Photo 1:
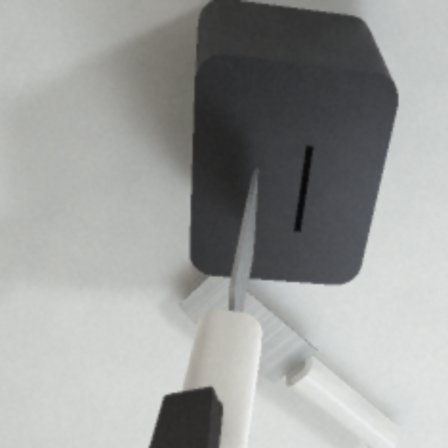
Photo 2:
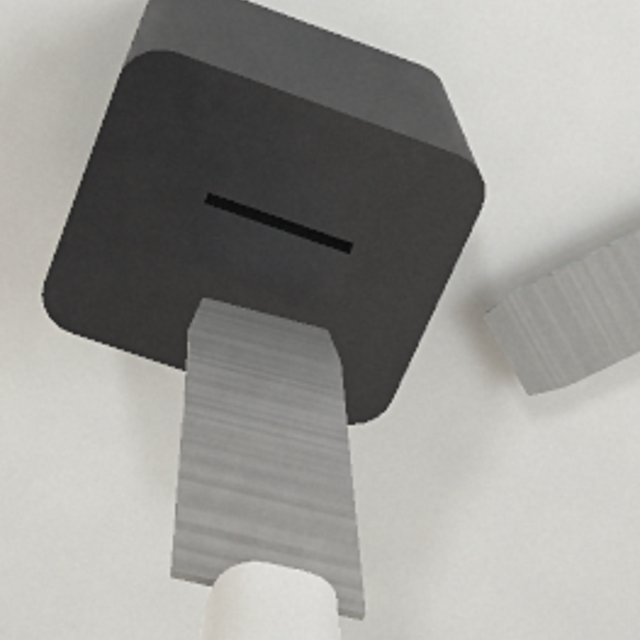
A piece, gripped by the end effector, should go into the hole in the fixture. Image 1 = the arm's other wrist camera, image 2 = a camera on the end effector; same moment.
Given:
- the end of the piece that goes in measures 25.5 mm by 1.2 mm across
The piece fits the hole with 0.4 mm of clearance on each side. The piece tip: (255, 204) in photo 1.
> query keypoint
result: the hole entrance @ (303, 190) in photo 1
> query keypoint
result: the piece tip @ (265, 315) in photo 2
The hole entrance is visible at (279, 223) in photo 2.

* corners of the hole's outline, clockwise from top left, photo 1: (306, 145), (313, 146), (300, 232), (293, 231)
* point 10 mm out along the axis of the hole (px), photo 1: (306, 207)
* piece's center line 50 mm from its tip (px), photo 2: (268, 554)
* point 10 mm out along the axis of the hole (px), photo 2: (279, 249)
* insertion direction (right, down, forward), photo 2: [0.00, -0.29, 0.96]
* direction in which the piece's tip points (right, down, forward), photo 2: [-0.02, -0.42, 0.91]
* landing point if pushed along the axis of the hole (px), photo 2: (265, 298)
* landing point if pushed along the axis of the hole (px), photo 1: (254, 195)

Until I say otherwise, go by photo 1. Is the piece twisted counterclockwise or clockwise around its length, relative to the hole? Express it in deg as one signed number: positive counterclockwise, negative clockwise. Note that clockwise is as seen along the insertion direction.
+2.7

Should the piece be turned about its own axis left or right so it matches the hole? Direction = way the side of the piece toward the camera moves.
right

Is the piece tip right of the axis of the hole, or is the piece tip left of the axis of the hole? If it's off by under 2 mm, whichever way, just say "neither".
left

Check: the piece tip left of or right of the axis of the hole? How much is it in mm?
left, 14.3 mm

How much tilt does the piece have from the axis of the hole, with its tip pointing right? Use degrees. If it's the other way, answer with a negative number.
+8.3

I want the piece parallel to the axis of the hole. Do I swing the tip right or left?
left

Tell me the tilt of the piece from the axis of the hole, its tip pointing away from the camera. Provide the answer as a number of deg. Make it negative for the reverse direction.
-1.9

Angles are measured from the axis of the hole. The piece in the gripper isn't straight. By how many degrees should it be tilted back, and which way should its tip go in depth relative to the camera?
1.9°, tip away from the camera
